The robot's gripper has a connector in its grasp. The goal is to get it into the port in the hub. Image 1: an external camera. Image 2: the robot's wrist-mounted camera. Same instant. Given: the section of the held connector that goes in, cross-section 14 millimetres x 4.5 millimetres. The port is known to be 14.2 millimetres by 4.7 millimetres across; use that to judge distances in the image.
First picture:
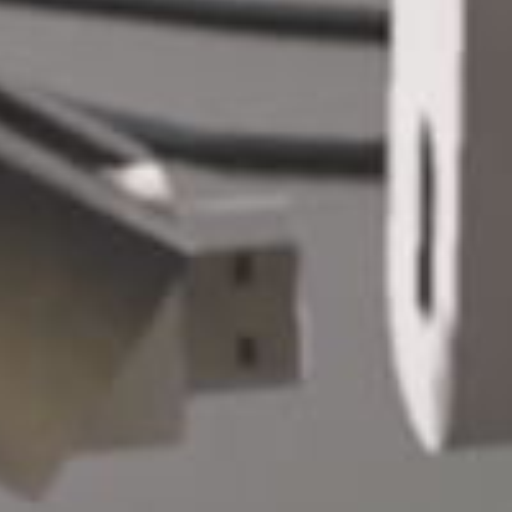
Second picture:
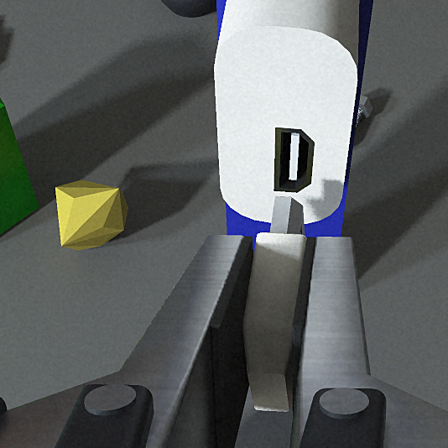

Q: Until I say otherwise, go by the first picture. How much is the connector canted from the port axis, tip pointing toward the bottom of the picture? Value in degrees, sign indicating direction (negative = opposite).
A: -1.0
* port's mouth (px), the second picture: (293, 161)
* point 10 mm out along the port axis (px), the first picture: (290, 233)

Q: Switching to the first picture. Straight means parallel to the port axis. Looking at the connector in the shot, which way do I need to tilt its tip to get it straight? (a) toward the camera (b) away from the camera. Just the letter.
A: b

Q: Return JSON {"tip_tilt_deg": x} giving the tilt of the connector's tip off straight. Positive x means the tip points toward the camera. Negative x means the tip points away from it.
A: {"tip_tilt_deg": 2.7}

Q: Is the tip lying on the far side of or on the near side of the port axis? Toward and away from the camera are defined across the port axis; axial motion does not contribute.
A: far side

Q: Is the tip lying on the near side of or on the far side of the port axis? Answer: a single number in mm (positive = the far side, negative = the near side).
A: 1.7
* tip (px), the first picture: (299, 294)
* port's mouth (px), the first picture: (426, 223)
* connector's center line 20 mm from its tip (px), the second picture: (277, 324)
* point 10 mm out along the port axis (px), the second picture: (289, 206)
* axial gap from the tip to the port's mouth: 9.4 mm

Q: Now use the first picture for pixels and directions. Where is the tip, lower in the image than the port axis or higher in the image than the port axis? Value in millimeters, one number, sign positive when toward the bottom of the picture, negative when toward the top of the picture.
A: 4.5

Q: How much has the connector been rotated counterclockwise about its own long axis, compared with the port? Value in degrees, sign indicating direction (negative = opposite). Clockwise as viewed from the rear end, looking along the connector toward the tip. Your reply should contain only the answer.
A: 4.7
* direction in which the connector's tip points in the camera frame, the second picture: [0.06, -0.80, 0.60]
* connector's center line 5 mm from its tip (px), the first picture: (230, 300)
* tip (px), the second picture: (291, 221)
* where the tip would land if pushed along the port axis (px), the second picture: (294, 180)
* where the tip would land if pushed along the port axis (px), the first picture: (426, 285)
